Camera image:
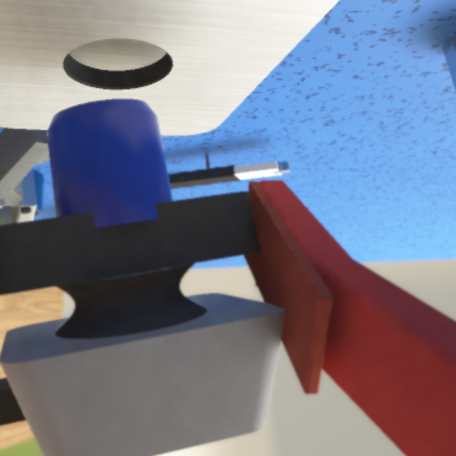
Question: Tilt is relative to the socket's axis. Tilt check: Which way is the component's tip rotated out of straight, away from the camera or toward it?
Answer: The tip is rotated 8° toward the camera.
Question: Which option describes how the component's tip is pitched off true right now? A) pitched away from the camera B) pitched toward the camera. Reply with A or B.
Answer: B
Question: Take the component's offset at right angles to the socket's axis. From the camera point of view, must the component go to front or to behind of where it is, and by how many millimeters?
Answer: To behind, 3.5 mm
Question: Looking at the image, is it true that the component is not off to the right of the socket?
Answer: Yes
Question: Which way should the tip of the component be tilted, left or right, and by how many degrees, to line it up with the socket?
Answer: Right, 8 degrees
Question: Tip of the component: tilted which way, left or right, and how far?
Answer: 8° to the left
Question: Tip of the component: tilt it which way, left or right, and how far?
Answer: 8° to the right
